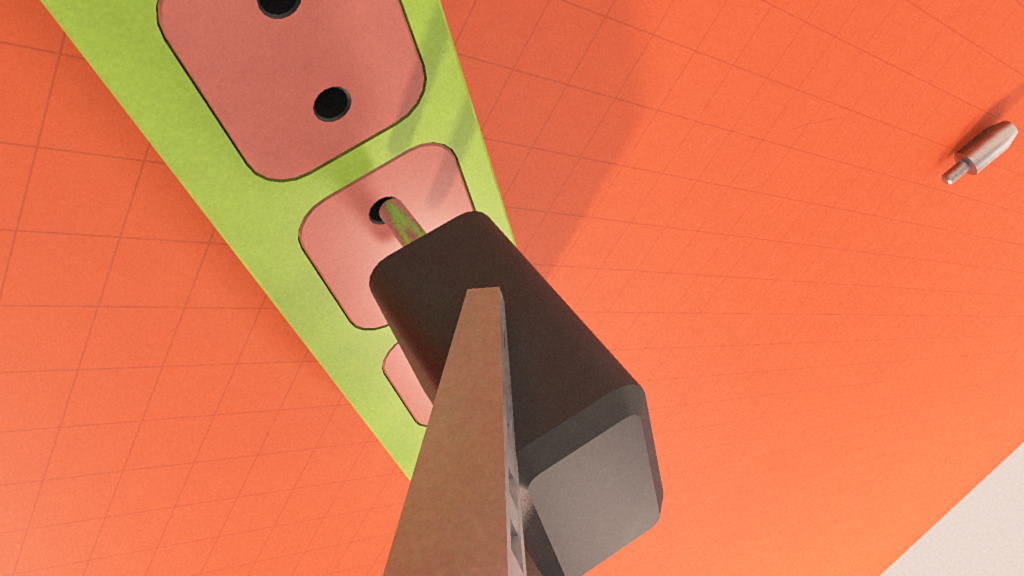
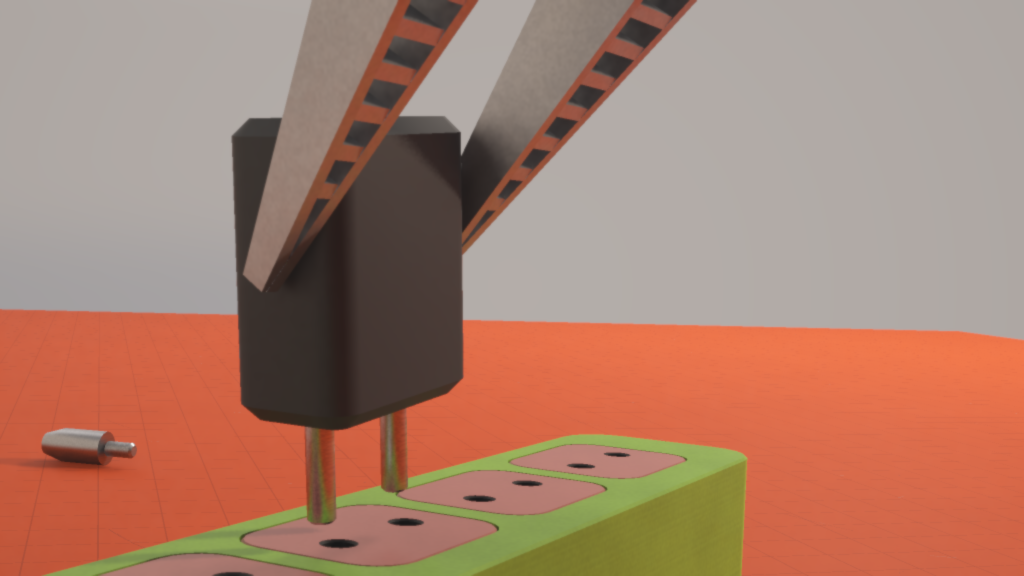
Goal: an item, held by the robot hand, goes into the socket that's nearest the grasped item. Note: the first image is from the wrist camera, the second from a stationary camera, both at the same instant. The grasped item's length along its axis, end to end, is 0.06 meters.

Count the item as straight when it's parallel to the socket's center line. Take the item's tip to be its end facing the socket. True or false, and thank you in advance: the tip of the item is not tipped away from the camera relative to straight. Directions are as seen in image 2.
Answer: False
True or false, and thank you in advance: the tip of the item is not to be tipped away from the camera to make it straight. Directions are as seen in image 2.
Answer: True
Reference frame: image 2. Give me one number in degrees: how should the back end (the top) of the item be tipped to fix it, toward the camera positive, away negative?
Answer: -5°
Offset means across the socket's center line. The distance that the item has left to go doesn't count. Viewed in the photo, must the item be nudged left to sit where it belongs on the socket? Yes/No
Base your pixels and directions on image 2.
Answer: No
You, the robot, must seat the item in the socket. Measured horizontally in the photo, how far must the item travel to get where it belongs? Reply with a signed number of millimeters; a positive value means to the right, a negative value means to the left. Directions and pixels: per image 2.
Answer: +2.3 mm
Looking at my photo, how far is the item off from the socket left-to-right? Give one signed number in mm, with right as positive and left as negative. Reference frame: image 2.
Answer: -2.3 mm
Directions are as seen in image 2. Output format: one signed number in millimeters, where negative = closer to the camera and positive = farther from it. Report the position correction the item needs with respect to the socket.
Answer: 3.2
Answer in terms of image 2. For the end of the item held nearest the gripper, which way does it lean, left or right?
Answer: left
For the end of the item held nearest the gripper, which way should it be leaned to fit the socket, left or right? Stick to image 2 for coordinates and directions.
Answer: right
